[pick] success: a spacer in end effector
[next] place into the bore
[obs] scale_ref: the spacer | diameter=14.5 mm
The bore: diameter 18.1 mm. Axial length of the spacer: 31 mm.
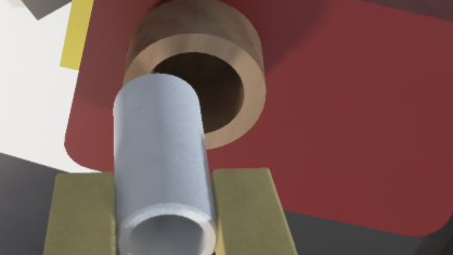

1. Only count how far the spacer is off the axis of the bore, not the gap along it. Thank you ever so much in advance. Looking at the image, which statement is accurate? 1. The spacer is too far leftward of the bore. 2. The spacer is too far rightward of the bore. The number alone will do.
1

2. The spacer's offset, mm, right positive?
-6.3 mm

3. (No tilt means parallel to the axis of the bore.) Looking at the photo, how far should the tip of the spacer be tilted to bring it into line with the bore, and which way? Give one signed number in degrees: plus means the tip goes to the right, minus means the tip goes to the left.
6°

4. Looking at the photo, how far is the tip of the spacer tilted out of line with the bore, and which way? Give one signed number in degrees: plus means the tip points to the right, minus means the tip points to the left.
-6°

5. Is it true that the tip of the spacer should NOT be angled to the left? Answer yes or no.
yes

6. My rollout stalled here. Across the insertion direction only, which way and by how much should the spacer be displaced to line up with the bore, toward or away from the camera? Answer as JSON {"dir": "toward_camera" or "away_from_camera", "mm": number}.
{"dir": "away_from_camera", "mm": 2.6}
